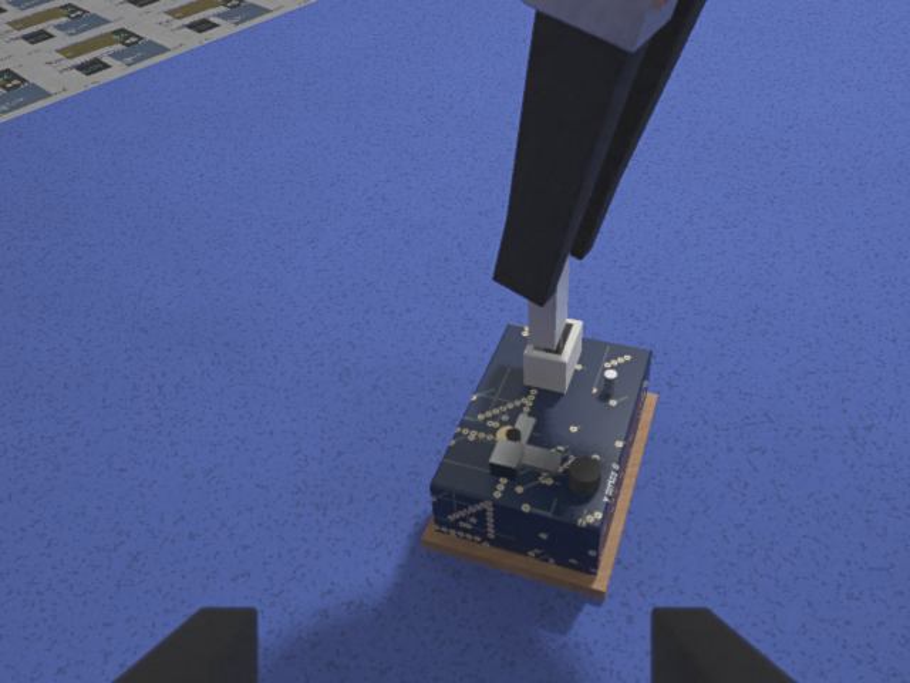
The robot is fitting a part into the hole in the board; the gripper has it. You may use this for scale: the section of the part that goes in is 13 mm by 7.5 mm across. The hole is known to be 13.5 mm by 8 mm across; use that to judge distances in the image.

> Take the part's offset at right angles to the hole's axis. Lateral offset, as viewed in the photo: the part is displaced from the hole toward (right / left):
Left
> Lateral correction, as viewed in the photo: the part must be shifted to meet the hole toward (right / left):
Right
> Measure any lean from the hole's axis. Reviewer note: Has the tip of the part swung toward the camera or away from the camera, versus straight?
The tip has swung 4° toward the camera.
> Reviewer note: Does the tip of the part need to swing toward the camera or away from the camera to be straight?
The tip needs to swing 4° away from the camera.
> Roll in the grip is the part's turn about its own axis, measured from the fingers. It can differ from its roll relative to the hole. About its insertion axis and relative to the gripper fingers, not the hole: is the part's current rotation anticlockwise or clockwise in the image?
anticlockwise
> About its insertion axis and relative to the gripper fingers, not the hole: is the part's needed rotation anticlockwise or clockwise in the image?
clockwise
